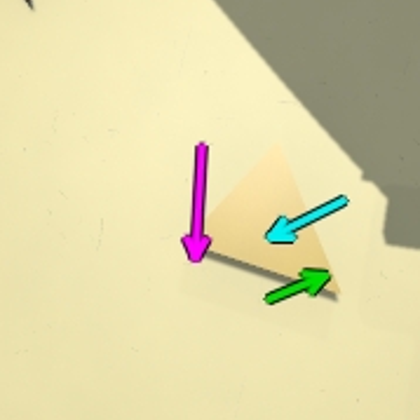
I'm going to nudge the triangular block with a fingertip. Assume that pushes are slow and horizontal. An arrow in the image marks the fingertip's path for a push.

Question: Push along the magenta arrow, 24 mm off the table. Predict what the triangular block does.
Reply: It slides, and turns counterclockwise by about 30° (seen from above).

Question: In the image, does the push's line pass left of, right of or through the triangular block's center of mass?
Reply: Left of it

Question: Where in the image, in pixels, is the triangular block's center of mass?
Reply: [268, 226]

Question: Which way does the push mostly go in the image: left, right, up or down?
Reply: down
